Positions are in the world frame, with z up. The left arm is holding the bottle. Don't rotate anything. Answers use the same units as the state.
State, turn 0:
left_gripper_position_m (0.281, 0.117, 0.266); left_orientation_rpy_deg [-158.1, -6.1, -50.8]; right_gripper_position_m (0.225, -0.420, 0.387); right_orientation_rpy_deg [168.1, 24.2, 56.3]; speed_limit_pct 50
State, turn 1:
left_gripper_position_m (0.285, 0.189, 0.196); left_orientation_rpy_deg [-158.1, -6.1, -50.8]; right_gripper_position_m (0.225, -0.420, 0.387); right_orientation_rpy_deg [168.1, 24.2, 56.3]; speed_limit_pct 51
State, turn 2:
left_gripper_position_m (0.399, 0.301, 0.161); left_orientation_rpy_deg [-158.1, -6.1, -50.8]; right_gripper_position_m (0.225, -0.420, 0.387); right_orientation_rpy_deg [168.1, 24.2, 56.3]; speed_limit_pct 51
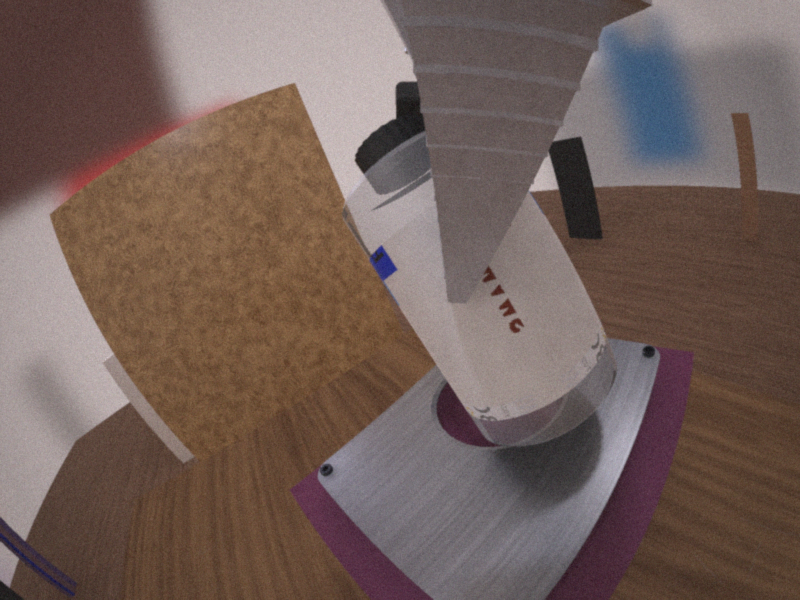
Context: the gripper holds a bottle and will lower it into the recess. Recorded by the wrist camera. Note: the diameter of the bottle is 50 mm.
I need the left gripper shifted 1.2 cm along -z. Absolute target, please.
(0.399, 0.301, 0.149)

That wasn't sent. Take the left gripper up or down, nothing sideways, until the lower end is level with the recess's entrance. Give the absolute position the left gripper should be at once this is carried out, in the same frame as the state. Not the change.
(0.399, 0.301, 0.148)

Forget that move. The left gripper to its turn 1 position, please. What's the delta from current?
(-0.114, -0.112, 0.035)
